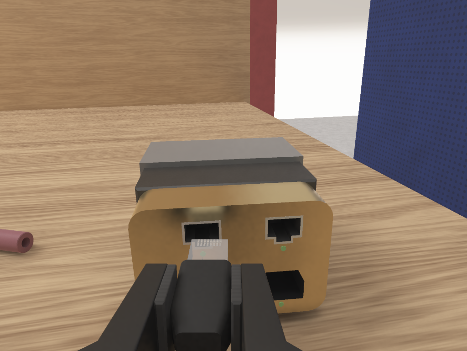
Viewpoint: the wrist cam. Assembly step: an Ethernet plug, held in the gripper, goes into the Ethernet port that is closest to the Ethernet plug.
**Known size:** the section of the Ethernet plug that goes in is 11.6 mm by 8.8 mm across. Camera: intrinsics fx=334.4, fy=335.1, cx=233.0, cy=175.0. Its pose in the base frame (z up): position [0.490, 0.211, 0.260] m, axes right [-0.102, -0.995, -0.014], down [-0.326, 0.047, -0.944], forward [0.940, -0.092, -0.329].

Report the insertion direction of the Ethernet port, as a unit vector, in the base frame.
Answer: [1.00, 0.00, 0.00]
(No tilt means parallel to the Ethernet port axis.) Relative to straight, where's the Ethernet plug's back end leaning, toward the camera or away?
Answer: It's leaning away from the camera.
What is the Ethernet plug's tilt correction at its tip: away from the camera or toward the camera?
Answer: The tip needs 3° away from the camera.
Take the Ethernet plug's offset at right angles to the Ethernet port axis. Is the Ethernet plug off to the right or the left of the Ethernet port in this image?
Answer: The right
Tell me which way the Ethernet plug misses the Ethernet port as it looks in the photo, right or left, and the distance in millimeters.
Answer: Right, 3 millimeters
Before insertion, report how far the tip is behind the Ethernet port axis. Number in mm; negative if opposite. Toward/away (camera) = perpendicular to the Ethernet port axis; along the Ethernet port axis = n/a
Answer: 0
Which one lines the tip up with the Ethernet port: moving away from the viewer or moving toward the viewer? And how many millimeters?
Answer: 0 mm
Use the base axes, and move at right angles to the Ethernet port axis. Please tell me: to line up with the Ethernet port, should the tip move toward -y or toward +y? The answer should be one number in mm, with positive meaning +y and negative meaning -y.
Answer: +3
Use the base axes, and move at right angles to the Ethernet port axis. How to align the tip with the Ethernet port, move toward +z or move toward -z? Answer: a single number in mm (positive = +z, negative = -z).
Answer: 0
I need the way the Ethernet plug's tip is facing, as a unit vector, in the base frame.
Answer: [0.99, -0.10, 0.05]
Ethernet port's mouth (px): [201, 232]
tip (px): [210, 247]
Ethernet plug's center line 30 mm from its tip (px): [202, 318]
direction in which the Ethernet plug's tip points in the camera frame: [0.00, -0.38, 0.93]
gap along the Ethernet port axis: 11 mm
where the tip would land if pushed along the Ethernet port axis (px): [209, 231]
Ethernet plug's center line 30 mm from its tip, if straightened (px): [214, 313]
